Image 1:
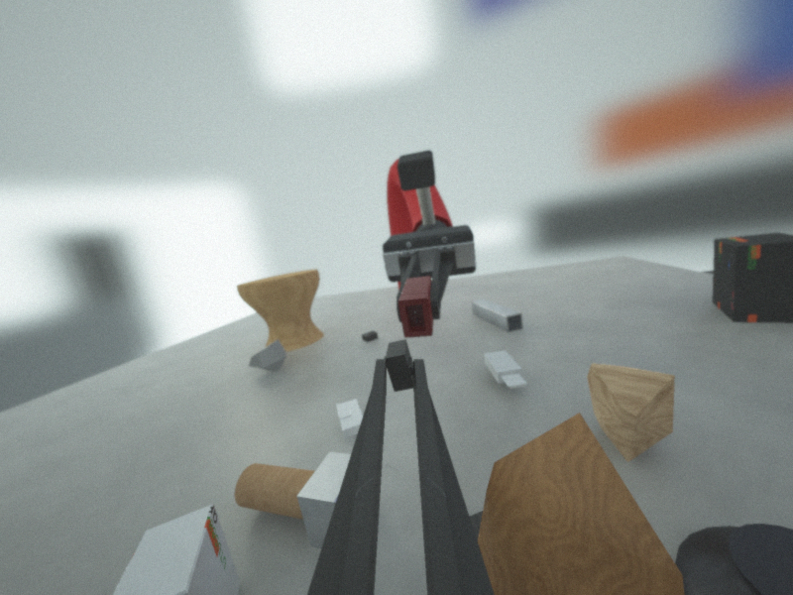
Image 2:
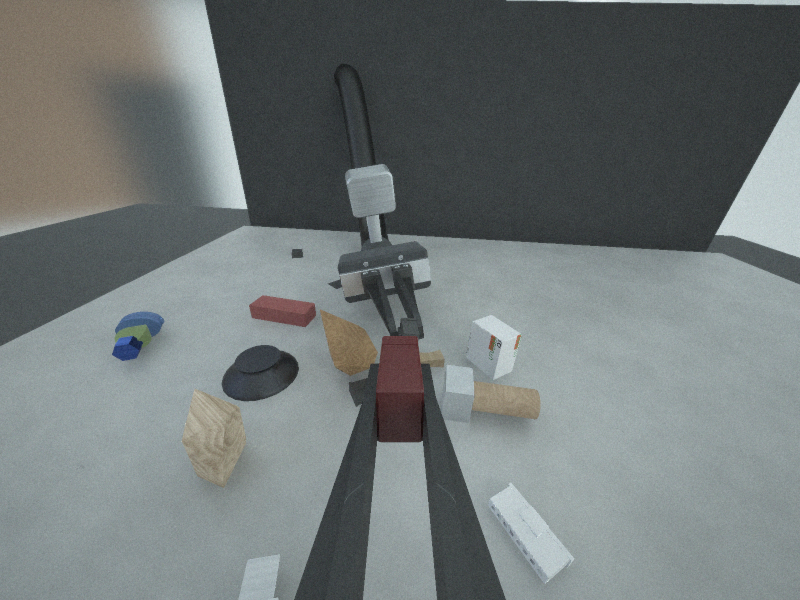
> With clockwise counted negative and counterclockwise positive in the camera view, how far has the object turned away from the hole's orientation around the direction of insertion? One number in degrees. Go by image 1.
+6.1°

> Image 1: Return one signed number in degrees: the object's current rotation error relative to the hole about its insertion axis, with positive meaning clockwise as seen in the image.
-6.1

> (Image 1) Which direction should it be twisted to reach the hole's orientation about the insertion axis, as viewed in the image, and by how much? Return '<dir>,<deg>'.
clockwise,6.1

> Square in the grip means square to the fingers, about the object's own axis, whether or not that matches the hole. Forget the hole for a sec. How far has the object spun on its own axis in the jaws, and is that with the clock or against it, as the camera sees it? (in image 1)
14.8 degrees against the clock

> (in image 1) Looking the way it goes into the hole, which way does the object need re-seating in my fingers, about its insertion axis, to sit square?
Clockwise

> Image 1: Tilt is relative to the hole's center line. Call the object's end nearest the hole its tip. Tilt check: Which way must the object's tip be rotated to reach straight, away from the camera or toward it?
The tip must be rotated 4.9° toward the camera.

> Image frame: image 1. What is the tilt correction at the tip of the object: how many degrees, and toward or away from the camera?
4.9° toward the camera

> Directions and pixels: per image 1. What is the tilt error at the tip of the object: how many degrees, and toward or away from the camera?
4.9° away from the camera

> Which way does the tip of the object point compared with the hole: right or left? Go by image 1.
Left

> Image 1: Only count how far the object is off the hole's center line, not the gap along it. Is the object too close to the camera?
No.

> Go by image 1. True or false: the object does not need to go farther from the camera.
True

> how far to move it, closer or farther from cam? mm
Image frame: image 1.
closer, 8 mm

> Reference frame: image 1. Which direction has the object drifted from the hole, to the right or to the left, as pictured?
It has drifted to the left.
